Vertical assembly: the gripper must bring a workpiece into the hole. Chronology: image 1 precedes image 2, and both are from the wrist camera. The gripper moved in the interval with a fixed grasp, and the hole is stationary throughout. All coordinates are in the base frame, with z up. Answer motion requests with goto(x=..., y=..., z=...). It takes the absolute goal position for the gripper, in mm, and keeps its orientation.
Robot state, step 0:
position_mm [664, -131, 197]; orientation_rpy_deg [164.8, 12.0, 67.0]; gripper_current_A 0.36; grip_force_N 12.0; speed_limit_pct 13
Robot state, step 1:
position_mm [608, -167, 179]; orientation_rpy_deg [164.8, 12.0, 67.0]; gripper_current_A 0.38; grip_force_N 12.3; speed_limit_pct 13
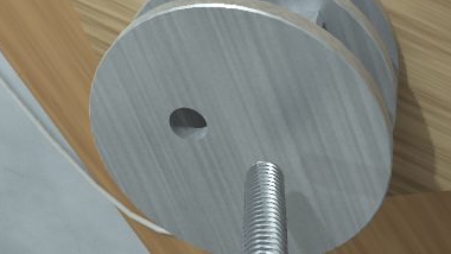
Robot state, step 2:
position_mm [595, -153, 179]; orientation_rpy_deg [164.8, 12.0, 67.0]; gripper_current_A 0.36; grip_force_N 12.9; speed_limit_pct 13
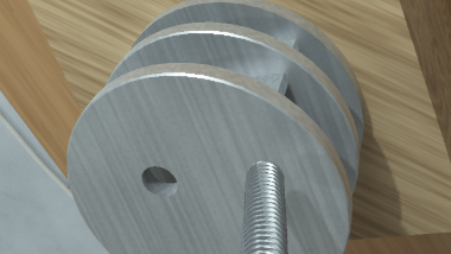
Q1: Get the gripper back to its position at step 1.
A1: goto(x=608, y=-167, z=179)
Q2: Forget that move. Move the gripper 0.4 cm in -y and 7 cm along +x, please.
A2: goto(x=665, y=-157, z=179)
